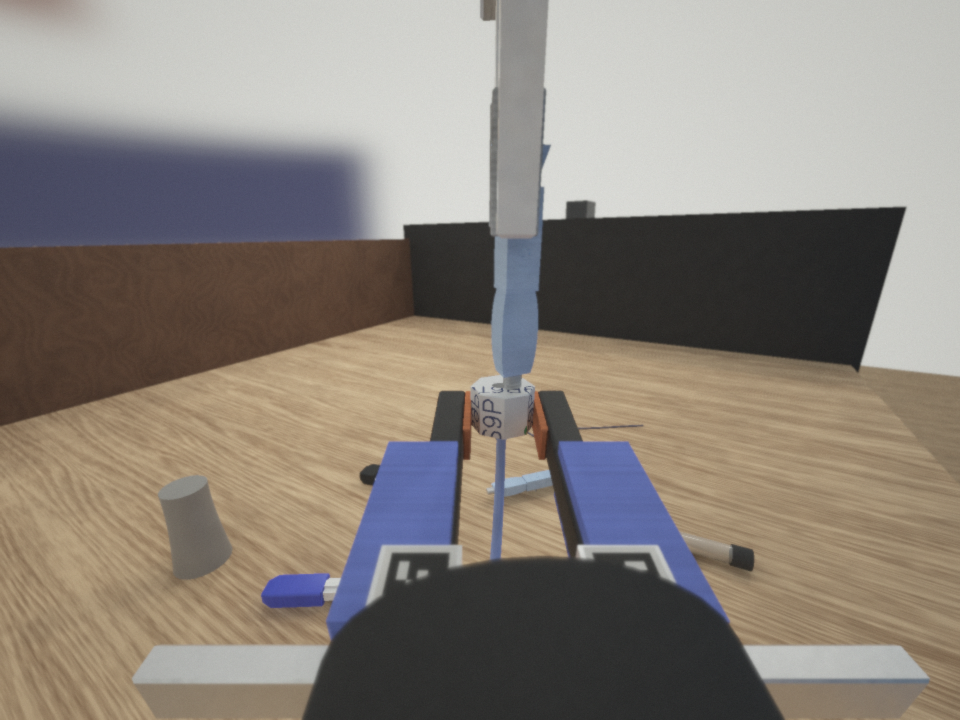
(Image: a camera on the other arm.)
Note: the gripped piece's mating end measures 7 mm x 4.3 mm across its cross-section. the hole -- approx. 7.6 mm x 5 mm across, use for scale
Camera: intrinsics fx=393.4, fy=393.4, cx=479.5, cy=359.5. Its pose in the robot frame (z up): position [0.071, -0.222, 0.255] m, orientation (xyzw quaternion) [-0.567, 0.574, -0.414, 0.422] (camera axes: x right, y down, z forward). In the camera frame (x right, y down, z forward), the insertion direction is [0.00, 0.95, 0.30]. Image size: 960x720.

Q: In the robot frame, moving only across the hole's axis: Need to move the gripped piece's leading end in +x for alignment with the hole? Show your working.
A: Move right ≈ -3.7 mm, along [-0.07, -1.00, -0.01]
Move away from the camera ≈ 2.2 mm, along [1.00, -0.07, 0.00]
x: -3.7 × -0.07 + 2.2 × 1.0 = 2.5 mm
Final answer: Yes

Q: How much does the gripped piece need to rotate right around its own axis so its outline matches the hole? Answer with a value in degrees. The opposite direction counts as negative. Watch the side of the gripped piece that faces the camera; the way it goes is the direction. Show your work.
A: Across its tip, its midline runs from (503, 388) to (520, 385)
Matched to the hole, that would run from (502, 386) to (521, 386)
So it's rolled about 21° right
Final answer: -21

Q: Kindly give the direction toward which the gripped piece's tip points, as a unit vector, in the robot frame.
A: [0.12, 0.01, -0.99]

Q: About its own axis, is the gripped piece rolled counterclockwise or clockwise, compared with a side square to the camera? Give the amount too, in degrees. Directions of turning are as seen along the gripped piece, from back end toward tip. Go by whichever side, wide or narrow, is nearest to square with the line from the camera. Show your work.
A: Across its tip, its midline runs from (503, 388) to (520, 385)
Square to the camera, that would run from (502, 386) to (521, 387)
So it's rolled about 26° counterclockwise
Final answer: Counterclockwise, 26°

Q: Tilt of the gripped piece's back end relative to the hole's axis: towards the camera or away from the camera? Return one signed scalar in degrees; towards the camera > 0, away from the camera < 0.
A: 7

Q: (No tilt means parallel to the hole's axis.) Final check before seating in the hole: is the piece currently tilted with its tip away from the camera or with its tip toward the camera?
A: It is tilted with its tip 7° away from the camera.

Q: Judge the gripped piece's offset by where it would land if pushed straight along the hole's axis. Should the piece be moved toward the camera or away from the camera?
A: away from the camera

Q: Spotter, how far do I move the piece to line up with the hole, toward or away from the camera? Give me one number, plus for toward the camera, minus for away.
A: -2.2 mm

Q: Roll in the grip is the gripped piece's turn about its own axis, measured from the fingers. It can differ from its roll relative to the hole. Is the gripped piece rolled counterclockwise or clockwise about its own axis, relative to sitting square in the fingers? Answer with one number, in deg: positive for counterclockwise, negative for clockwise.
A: 21

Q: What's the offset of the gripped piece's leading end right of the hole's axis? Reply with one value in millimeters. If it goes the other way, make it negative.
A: 3.7

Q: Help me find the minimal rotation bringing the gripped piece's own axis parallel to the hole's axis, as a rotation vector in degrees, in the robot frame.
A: [0, 7, 0]
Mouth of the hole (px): (502, 385)
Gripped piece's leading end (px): (512, 386)
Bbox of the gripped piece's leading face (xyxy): [502, 383, 521, 390]
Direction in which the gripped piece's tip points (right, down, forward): [0.00, 0.91, 0.42]
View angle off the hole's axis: 69°
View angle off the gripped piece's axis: 62°

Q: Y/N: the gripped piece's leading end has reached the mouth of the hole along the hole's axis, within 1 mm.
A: Yes
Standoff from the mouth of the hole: 0.5 mm
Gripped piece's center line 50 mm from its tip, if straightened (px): (515, 244)
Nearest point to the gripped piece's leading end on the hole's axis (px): (502, 384)
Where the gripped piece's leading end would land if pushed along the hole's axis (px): (512, 387)
